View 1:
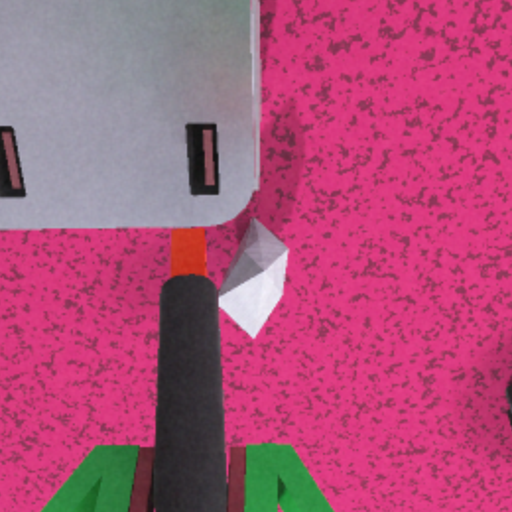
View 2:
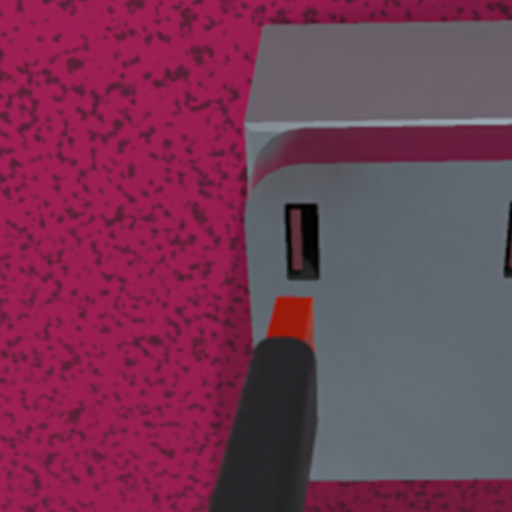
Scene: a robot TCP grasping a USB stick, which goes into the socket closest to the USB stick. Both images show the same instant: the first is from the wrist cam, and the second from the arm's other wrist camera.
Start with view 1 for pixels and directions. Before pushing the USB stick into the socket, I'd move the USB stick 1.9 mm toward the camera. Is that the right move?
Not yet. Swing the USB stick's back end 4.4 deg left and 3.2 deg toward the camera, pivoting on its tip. Then make that move, and guide it straight in.
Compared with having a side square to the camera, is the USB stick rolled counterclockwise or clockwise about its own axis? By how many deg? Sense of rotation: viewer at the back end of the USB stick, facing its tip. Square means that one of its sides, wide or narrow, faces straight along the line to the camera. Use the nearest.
counterclockwise, 3.4 deg
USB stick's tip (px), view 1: x=190, y=264
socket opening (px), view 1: x=203, y=160
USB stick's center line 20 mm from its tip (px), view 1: x=191, y=356
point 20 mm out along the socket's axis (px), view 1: x=195, y=217
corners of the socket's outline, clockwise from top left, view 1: x=185, y=123, x=216, y=122, x=220, y=195, x=190, y=195
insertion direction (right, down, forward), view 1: [0.01, -0.62, 0.79]
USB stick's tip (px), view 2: x=296, y=340
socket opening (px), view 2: x=302, y=242
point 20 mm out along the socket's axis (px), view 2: x=298, y=311
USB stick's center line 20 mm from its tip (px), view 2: x=277, y=426
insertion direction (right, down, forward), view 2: [0.01, -0.62, 0.79]
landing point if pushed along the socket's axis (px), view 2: x=302, y=230
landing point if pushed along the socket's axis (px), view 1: x=202, y=171
